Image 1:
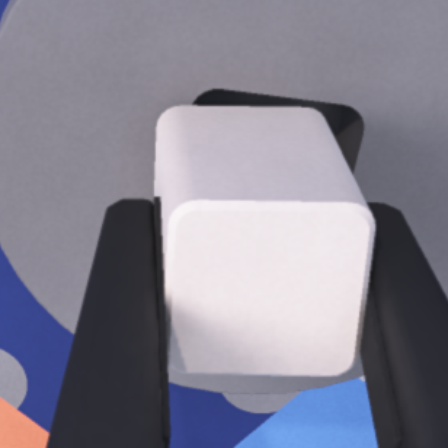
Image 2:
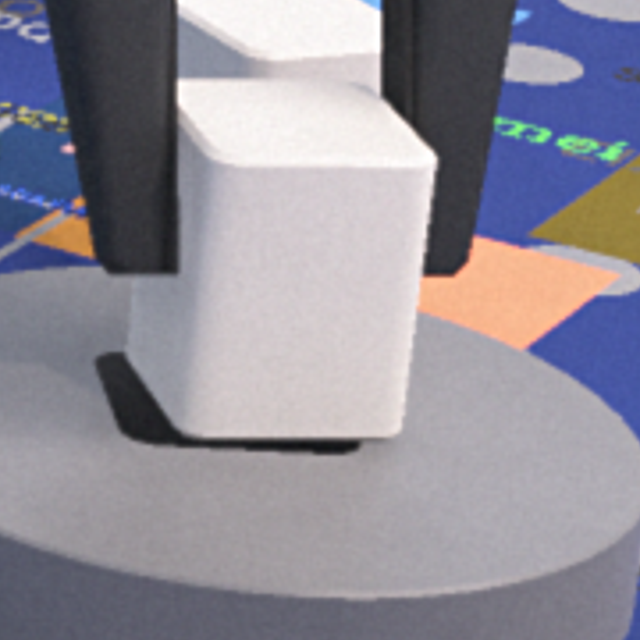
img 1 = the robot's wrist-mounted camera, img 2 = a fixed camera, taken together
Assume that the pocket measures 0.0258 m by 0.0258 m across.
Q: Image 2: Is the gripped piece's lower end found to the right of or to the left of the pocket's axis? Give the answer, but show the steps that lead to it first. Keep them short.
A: Leading end at (260, 397), pocket at (225, 402)
Gap along the axis ≈ 0.1 mm
Pushed straight in, it lands at (260, 399)
Its miss has a component of 34.3 px right
Scale that way ≈ 9.48 px/mm
Offset = 34.3 / 9.48 = 3.6 mm
Final answer: right
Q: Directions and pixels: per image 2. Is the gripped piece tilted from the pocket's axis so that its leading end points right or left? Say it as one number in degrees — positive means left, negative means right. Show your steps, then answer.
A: Leading end at (260, 397)
30 mm back along its center line: (291, 137)
If it were straight, that would be at (291, 137)
The difference has a component of 0.0 px right
At about 9.65 px/mm, that's 0.0 / 9.65 = 0.0 mm
Its back end leans asin(0.0 / 30) = 0° that way
Final answer: 0
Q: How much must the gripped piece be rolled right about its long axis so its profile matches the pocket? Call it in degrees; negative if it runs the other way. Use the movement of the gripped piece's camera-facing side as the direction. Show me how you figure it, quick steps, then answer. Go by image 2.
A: Across its leading end, its midline runs from (156, 397) to (364, 398)
Matched to the pocket, that would run from (153, 392) to (367, 403)
So it's rolled about 7° right
Final answer: -7
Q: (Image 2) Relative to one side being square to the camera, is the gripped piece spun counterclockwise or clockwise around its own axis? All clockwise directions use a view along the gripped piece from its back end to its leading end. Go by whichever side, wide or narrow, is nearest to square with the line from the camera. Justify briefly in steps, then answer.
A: Across its leading end, its midline runs from (156, 397) to (364, 398)
Square to the camera, that would run from (152, 383) to (369, 412)
So it's rolled about 20° counterclockwise
Final answer: counterclockwise
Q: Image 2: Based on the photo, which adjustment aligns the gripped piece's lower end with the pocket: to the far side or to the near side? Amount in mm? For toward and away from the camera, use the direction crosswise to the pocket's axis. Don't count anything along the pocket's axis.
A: 2.1 mm to the near side
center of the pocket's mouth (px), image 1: (265, 176)
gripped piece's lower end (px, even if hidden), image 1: (237, 181)
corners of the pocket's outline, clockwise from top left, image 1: (194, 85), (370, 107), (331, 261), (165, 241)
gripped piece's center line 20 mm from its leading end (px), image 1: (254, 246)
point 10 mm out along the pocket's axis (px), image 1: (274, 206)
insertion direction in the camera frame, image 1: [0.02, -0.39, 0.92]
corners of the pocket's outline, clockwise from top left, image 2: (88, 349), (322, 361), (368, 457), (123, 444)
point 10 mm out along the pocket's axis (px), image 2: (235, 316)
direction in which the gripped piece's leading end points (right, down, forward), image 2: [-0.04, 0.95, 0.31]
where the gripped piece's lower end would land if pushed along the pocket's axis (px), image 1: (237, 181)
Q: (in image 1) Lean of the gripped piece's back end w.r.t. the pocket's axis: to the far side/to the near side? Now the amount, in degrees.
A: 0°
